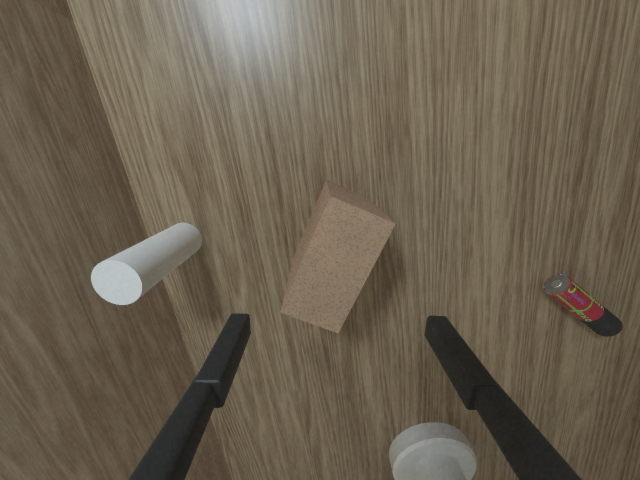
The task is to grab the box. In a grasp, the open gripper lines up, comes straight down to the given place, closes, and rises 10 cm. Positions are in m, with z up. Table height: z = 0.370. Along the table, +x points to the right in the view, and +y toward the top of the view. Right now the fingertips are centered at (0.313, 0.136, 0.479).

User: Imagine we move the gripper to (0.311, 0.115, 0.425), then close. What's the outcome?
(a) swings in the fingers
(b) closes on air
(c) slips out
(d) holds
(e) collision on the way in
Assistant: c

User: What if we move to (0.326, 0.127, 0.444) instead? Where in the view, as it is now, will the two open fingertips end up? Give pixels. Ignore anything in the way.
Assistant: (287, 302) and (424, 303)

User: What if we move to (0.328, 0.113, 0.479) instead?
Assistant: (283, 363) and (448, 364)

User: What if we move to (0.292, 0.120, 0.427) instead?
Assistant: (238, 297) and (362, 298)

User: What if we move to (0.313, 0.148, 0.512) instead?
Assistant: (223, 351) and (466, 354)
